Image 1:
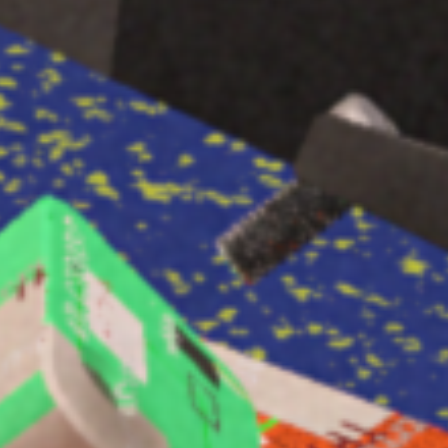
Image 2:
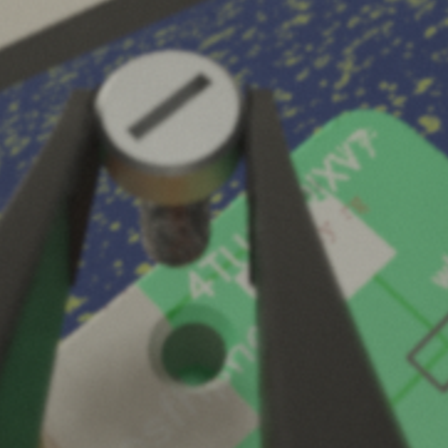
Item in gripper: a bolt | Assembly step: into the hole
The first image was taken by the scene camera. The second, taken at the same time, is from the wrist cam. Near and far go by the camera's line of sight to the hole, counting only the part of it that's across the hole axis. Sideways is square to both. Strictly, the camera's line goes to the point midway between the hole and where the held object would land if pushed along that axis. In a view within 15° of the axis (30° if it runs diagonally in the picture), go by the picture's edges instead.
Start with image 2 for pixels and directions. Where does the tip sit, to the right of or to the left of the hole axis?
Left

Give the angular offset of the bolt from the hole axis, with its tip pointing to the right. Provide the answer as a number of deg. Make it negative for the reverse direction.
0

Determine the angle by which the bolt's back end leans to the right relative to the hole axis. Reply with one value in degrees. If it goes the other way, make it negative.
0

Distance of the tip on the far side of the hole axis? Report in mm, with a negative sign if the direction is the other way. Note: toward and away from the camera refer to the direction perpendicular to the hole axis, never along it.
2

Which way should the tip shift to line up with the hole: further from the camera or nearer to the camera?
Nearer
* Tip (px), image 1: (235, 262)
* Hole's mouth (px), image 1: (107, 379)
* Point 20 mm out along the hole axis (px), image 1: (201, 306)
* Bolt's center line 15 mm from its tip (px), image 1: (310, 204)
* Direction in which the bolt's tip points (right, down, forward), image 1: [-0.70, 0.54, 0.47]
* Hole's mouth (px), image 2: (193, 347)
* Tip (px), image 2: (176, 238)
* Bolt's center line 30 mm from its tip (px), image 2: (170, 110)
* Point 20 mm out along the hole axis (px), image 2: (191, 281)
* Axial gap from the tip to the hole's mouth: 29 mm
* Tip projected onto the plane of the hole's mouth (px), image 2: (181, 337)
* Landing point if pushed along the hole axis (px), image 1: (97, 371)
